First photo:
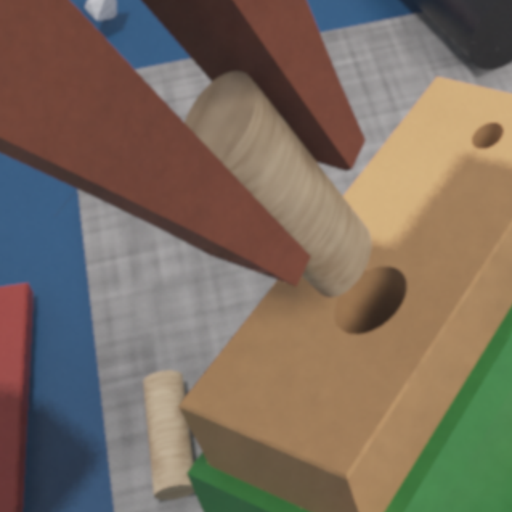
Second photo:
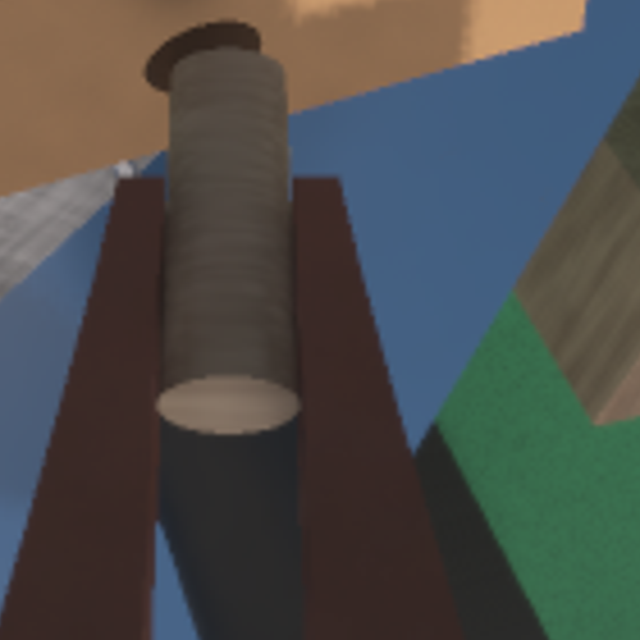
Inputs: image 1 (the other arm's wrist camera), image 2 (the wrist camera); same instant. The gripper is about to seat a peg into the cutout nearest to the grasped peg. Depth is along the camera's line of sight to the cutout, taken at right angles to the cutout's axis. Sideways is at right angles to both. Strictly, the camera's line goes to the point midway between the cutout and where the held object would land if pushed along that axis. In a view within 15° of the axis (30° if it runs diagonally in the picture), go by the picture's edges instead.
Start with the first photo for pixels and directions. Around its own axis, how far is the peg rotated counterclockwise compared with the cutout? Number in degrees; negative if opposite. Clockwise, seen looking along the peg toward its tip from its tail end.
0
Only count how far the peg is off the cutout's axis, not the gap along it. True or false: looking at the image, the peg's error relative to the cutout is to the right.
False
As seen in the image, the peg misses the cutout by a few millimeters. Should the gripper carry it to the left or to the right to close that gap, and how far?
To the right, 2.4 mm
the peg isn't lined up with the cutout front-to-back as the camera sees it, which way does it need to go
forward, toward the camera
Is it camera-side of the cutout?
No.
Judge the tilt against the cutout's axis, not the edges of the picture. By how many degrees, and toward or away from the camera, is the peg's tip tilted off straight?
17 degrees, away from the camera.
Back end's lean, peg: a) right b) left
b
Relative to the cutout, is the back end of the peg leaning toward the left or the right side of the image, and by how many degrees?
Toward the left side, 13 degrees
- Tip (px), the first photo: (342, 258)
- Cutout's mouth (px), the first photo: (370, 299)
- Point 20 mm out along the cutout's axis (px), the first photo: (344, 192)
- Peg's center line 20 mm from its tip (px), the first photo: (283, 193)
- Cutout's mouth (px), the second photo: (203, 57)
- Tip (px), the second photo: (228, 76)
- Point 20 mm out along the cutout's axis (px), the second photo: (280, 193)
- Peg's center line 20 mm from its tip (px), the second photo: (228, 237)
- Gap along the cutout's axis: 6.8 mm
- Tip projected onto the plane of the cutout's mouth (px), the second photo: (203, 33)
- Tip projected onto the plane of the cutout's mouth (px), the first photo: (351, 292)
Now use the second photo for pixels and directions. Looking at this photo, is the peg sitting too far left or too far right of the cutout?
It's sitting too far right.
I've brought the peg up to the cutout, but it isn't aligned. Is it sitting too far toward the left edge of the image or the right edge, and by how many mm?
The right edge, 1.2 mm
